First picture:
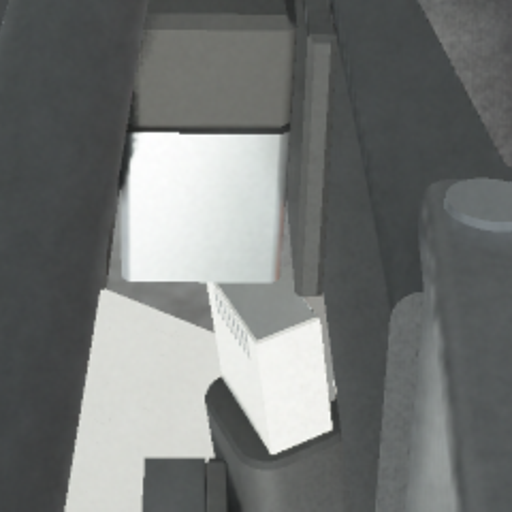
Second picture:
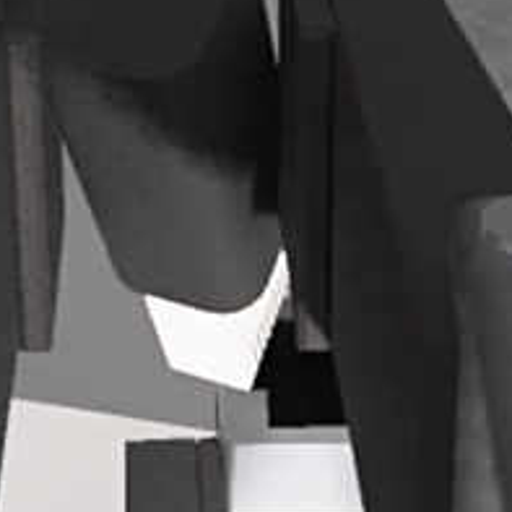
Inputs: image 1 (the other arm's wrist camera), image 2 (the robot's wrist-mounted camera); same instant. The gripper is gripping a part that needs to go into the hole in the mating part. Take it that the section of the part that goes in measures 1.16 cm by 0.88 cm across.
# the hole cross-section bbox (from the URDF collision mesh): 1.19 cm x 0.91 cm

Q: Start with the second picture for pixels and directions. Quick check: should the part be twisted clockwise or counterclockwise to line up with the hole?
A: counterclockwise

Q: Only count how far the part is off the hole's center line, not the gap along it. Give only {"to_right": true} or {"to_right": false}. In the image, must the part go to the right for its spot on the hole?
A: {"to_right": true}

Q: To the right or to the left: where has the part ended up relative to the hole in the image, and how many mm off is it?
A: To the left, 6.1 mm

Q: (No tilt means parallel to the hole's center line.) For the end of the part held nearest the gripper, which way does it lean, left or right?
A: left
